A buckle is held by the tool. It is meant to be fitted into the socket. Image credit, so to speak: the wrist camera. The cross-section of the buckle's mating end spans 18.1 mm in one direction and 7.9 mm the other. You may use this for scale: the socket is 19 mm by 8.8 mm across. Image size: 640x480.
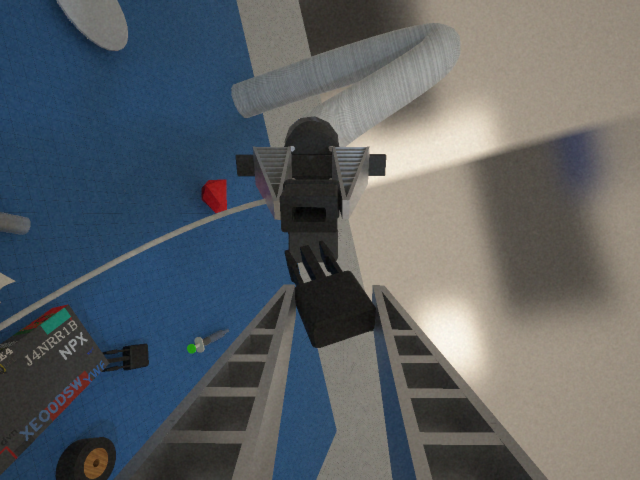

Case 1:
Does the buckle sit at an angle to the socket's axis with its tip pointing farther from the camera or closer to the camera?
closer
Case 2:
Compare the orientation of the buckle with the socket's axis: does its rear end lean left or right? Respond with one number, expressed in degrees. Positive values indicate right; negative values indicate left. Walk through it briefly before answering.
Tip at (305, 253)
30 mm back along its center line: (328, 297)
If it were straight, that would be at (298, 291)
The difference has a component of 31.4 px right
At about 2.96 px/mm, that's 31.4 / 2.96 = 10.6 mm
Its rear end leans asin(10.6 / 30) = 21° that way, so its tip points left
So: +21
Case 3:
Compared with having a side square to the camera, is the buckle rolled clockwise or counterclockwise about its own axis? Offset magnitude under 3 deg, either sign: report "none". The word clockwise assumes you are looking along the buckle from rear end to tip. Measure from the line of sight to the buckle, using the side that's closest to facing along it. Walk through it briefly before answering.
Across its tip, its midline runs from (285, 258) to (323, 248)
Square to the camera, that would run from (287, 262) to (322, 244)
So it's rolled about 15° clockwise
So: clockwise
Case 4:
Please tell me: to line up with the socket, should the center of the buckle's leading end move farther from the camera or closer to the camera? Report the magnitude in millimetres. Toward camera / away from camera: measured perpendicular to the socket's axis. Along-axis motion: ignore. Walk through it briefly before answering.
Tip at (305, 253), socket at (308, 214)
Gap along the axis ≈ 59.2 mm
Pushed straight in, it lands at (313, 207)
Its miss has a component of 7.6 px closer to the camera
Scale that way ≈ 1.7 px/mm
Offset = 7.6 / 1.7 = 4.5 mm
So: 4.5 mm farther
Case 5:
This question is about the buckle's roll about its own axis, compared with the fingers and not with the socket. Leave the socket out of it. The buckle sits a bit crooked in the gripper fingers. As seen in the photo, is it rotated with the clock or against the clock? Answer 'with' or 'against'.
against
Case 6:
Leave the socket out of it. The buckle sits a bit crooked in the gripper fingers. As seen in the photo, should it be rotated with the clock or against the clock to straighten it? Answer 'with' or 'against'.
with
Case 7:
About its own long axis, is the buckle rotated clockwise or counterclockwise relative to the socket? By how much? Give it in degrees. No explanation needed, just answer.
7 deg counterclockwise
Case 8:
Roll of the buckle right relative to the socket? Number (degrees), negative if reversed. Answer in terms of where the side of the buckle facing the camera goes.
-7
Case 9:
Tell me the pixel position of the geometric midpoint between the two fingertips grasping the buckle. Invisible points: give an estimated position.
(333, 299)
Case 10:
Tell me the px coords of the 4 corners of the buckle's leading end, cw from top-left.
(284, 250), (322, 240), (324, 256), (287, 266)
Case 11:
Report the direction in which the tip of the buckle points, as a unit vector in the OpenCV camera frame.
[-0.34, -0.49, 0.80]
